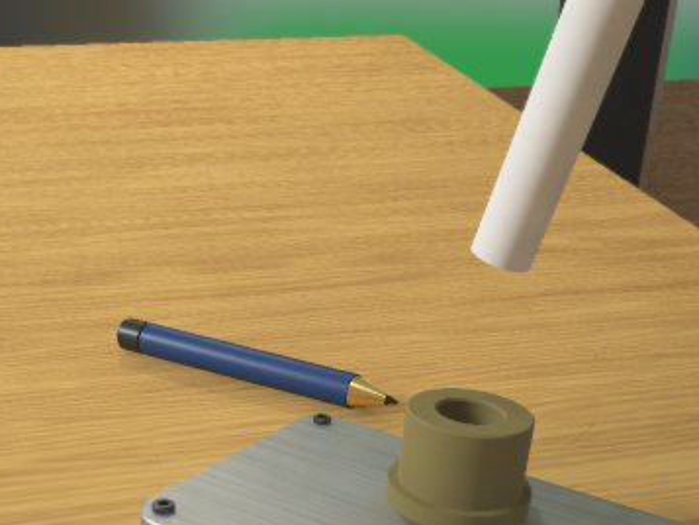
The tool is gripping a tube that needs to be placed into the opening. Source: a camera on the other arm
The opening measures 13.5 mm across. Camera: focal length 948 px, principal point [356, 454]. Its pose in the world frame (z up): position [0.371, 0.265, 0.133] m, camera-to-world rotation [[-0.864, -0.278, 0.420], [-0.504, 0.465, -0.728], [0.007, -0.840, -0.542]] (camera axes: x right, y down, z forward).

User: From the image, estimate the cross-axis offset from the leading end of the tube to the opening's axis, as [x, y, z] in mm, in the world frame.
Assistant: [1.2, 0.5, 0.1]

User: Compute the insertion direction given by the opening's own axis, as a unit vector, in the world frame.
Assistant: [0.00, 0.17, -0.99]

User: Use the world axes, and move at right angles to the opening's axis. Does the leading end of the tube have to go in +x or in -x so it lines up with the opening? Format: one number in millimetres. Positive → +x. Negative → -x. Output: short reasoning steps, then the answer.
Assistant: Move right ≈ -1.3 mm, along [-0.94, -0.34, -0.06]
Move away from the camera ≈ -0.1 mm, along [0.35, -0.93, -0.16]
x: -1.3 × -0.94 + -0.1 × 0.35 = 1.2 mm
Answer: +1.2

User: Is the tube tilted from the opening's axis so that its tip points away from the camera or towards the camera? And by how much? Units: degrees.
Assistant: 7° away

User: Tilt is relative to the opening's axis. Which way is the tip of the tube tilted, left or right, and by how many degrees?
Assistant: Left, 13 degrees

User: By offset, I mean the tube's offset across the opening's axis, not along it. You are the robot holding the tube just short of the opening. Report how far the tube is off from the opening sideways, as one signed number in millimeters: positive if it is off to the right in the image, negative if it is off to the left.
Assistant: +1.3 mm

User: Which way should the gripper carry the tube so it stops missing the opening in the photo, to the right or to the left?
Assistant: It should carry it to the left.
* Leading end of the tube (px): [500, 258]
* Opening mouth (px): [470, 410]
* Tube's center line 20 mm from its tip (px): [542, 155]
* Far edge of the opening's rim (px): [472, 399]
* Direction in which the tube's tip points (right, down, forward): [-0.29, 0.80, 0.53]
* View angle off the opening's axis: 69°
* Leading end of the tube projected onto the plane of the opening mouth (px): [476, 411]
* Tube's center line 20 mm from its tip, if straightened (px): [517, 147]
